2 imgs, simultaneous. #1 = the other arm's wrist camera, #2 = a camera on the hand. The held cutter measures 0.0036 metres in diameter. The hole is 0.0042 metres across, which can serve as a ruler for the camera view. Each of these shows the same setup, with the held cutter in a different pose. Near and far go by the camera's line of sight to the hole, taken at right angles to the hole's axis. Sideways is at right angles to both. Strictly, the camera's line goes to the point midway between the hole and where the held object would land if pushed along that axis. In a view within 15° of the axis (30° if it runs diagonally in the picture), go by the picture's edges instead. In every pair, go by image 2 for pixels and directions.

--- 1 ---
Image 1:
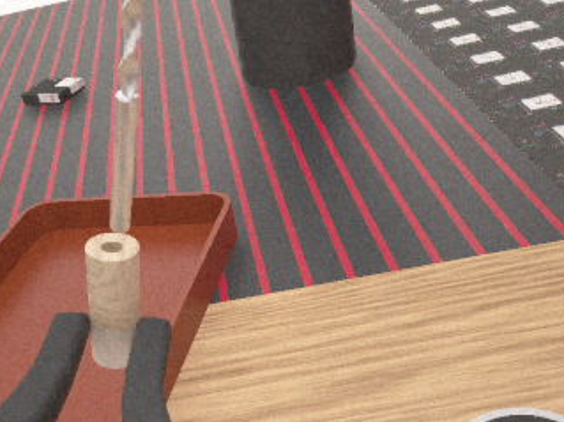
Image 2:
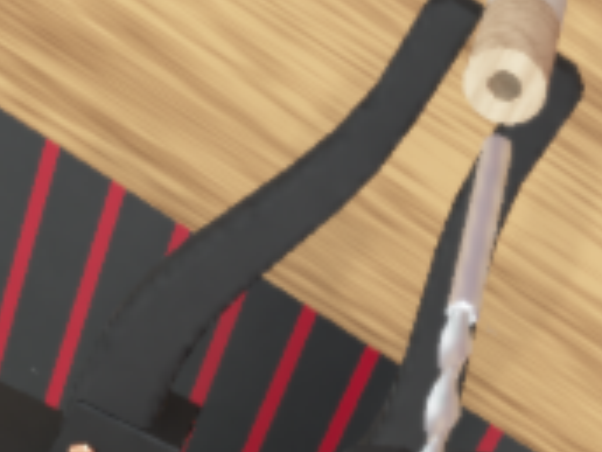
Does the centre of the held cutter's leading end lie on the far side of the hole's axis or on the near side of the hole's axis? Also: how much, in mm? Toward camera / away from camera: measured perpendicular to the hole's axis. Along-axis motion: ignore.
4.2 mm to the far side

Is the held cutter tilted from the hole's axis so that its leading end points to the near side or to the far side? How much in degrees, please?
12.2 deg to the near side

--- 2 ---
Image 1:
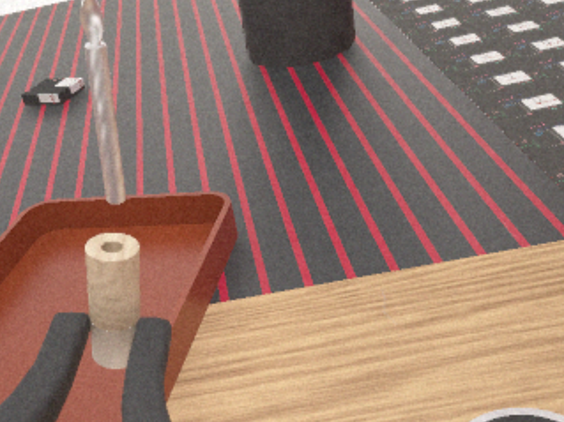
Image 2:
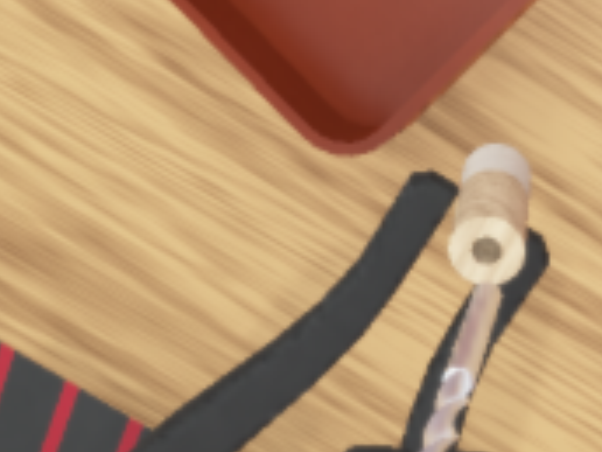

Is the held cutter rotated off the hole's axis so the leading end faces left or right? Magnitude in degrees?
4.1 deg right

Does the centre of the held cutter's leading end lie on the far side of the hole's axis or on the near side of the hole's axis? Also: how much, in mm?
1.1 mm to the far side

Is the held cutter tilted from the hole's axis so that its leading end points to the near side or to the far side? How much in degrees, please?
4.5 deg to the far side

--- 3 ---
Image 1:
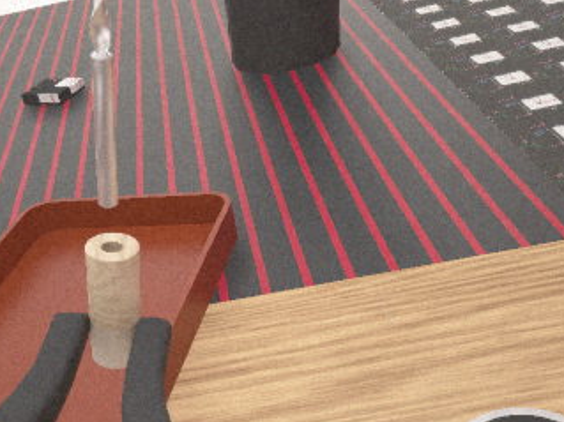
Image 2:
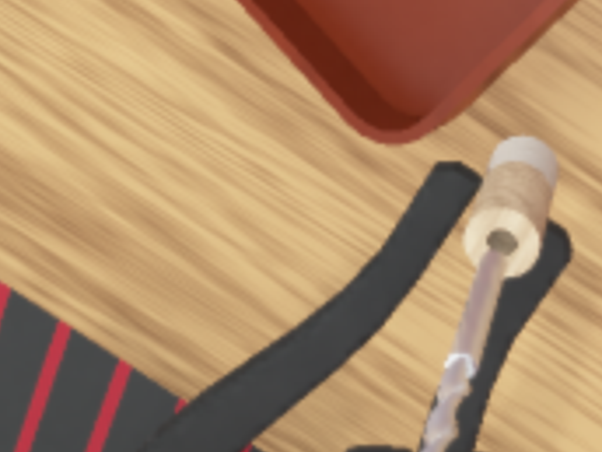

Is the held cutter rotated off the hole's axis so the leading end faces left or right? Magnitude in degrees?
0.0 deg

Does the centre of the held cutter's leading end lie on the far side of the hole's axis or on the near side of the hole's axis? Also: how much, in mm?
1.3 mm to the near side

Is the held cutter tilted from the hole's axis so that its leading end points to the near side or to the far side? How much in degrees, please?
0.0 deg

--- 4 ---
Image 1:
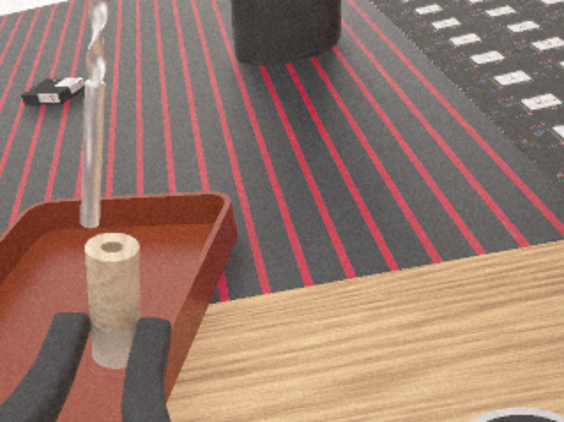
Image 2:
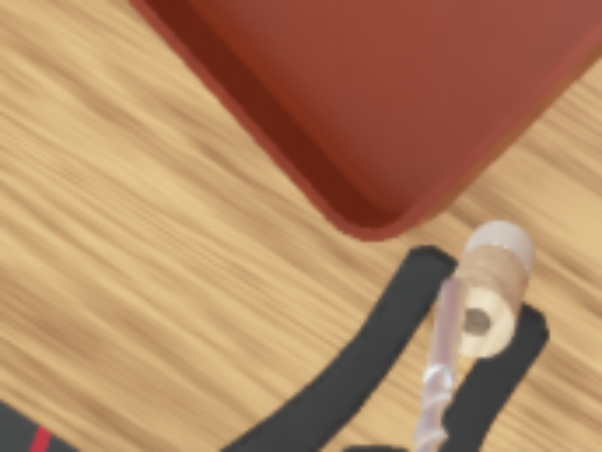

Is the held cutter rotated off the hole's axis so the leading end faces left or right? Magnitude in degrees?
5.1 deg left

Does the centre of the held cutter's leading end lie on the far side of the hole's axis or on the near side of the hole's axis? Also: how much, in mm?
4.5 mm to the near side

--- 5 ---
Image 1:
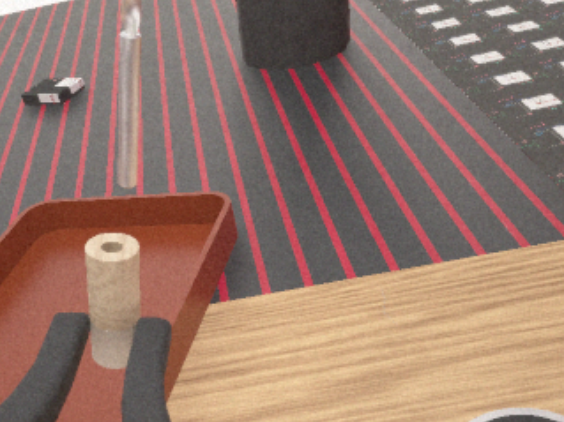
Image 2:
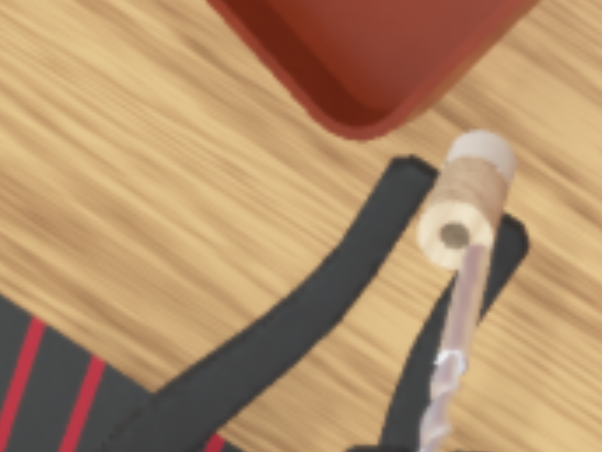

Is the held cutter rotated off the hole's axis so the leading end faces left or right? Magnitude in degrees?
2.5 deg left

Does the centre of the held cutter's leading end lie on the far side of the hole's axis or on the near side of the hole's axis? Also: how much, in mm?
4.2 mm to the near side

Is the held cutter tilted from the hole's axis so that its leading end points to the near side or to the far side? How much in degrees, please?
0.4 deg to the near side
